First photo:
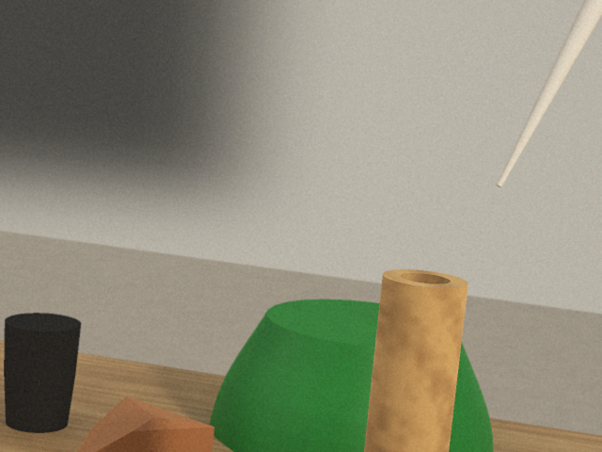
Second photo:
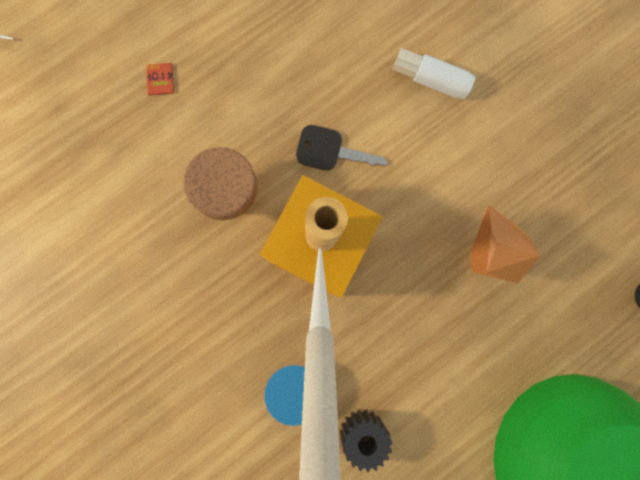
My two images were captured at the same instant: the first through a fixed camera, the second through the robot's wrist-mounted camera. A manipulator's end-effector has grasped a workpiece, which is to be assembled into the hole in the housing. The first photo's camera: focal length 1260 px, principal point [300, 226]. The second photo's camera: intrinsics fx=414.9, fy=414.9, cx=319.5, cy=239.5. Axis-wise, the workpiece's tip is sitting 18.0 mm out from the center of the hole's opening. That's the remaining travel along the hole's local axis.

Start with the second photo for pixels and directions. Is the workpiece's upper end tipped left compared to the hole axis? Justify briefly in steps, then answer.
Bottom at [320, 249]
50 mm back along its center line: [320, 341]
If it were straight, that would be at [327, 227]
The difference has a component of 6.5 px left
At about 4.62 px/mm, that's 6.5 / 4.62 = 1.4 mm
Its upper end leans asin(1.4 / 50) = 2° that way, so its bottom points right
=> yes
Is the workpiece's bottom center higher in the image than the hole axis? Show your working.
Bottom at [320, 249], hole at [326, 217]
Gap along the axis ≈ 18.0 mm
Pushed straight in, it lands at [318, 254]
Its miss has a component of 36.7 px toward the bottom of the picture
Scale that way ≈ 2.63 px/mm
Offset = 36.7 / 2.63 = 14.0 mm
=> no
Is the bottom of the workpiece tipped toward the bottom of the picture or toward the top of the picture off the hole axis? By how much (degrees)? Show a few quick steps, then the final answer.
Bottom at [320, 249]
50 mm back along its center line: [320, 341]
If it were straight, that would be at [327, 227]
The difference has a component of 113.6 px toward the bottom of the picture
At about 4.65 px/mm, that's 113.6 / 4.65 = 24.4 mm
Its upper end leans asin(24.4 / 50) = 29° that way, so its bottom points toward the top of the picture
=> up, 29°
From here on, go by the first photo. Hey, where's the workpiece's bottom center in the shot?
[498, 186]
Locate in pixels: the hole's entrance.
[425, 278]
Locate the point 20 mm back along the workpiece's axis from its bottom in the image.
[545, 97]
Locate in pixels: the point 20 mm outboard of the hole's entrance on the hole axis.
[437, 173]
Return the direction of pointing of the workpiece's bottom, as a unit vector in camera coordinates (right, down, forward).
[-0.48, 0.87, -0.15]
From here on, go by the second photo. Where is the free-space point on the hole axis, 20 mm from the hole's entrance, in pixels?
[329, 207]
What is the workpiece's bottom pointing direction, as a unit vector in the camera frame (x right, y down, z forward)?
[0.00, -0.38, 0.92]
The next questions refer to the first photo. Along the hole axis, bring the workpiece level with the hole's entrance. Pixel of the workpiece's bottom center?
[487, 277]
